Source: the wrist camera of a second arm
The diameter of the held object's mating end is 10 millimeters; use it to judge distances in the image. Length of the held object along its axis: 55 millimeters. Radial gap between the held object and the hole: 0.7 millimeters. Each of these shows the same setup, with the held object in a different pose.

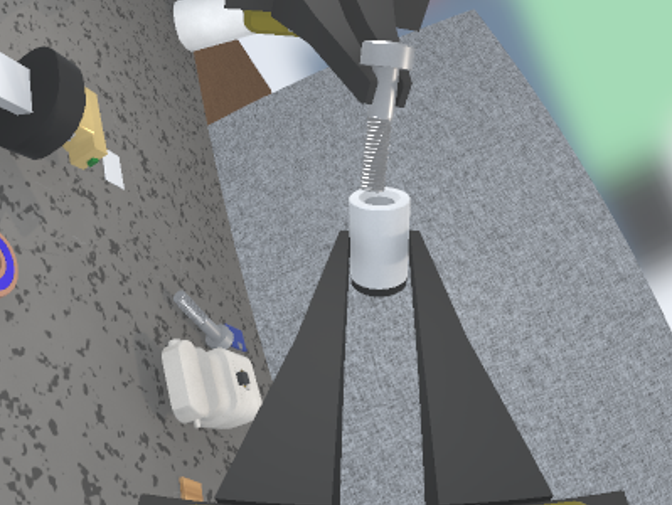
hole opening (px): [379, 197]

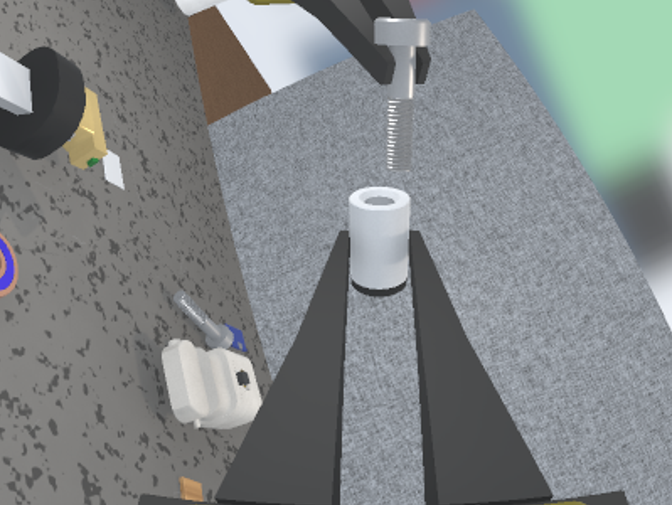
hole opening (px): [379, 197]

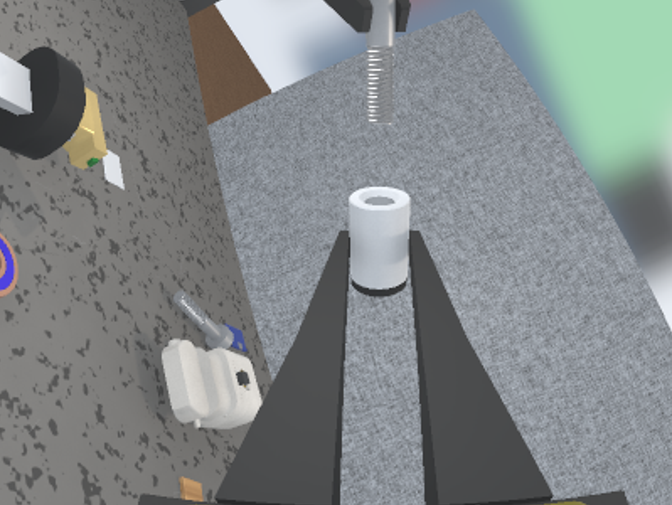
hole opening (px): [379, 197]
